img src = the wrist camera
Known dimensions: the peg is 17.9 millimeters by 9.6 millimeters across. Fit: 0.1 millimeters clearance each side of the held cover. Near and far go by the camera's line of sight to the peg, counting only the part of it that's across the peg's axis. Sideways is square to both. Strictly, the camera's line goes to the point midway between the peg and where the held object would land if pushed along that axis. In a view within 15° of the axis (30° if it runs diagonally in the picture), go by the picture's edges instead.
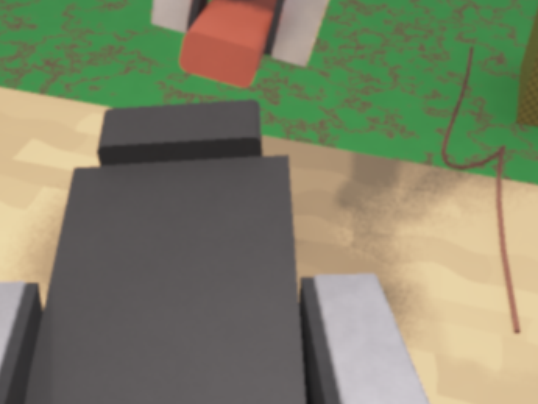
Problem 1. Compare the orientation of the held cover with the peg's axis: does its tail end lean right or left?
Right

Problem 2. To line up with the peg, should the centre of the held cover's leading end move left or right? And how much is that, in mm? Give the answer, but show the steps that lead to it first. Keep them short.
Leading end at (186, 148), peg at (218, 60)
Gap along the axis ≈ 51.2 mm
Pushed straight on, it lands at (230, 63)
Its miss has a component of 12.9 px right
Scale that way ≈ 4.36 px/mm
Offset = 12.9 / 4.36 = 3.0 mm
Answer: 3.0 mm left

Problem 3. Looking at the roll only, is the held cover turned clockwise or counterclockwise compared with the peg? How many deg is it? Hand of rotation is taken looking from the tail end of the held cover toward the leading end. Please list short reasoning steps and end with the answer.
Across its leading end, its midline runs from (112, 153) to (262, 144)
Matched to the peg, that would run from (111, 135) to (260, 161)
So it's rolled about 16° counterclockwise
Answer: 16° counterclockwise

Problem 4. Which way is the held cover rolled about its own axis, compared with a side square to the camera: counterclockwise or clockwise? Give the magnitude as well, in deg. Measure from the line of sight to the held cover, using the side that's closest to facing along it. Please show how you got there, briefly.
Across its leading end, its midline runs from (112, 153) to (262, 144)
Square to the camera, that would run from (111, 142) to (261, 154)
So it's rolled about 10° counterclockwise
Answer: 10° counterclockwise

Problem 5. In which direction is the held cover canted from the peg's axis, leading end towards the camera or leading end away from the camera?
Towards

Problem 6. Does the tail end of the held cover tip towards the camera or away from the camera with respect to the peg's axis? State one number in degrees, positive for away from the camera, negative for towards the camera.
8

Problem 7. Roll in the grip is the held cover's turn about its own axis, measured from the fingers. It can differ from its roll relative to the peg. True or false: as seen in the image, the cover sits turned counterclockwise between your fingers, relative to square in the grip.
True
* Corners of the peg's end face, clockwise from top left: (185, 29), (260, 50), (250, 90), (177, 69)
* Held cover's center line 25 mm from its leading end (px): (180, 240)
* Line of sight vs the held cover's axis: 36°
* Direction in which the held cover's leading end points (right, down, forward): [0.01, -0.75, 0.66]
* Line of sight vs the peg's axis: 19°
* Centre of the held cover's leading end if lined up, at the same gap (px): (170, 143)
